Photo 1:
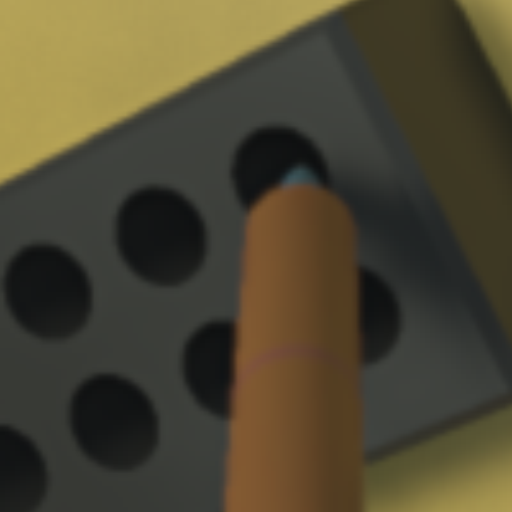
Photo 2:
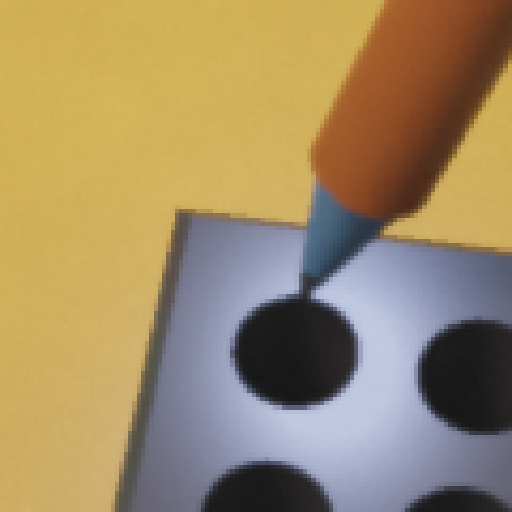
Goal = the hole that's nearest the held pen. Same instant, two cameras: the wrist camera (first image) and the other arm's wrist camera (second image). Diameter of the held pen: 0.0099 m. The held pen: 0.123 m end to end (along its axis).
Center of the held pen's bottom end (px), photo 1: (301, 168)
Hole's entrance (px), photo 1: (280, 177)
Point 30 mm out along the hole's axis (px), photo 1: (144, 262)
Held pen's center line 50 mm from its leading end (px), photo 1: (297, 436)
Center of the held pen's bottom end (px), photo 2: (302, 294)
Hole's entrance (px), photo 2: (295, 351)
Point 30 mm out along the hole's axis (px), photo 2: (294, 147)
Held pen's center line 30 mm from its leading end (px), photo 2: (447, 31)
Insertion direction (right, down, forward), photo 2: [0.02, 0.50, 0.86]
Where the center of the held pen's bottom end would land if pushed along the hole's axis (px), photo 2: (302, 310)
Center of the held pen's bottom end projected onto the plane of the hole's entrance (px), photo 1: (311, 161)
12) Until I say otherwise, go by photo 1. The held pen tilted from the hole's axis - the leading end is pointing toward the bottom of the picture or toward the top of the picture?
Up
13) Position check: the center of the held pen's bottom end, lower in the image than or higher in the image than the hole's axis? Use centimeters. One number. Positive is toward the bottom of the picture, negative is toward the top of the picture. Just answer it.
-0.19
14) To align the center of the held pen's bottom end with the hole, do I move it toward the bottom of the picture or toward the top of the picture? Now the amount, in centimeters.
Down, 0.19 cm
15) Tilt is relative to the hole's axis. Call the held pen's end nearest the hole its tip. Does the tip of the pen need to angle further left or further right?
Further right
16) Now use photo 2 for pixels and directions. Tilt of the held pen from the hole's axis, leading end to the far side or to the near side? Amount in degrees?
Near side, 12 deg
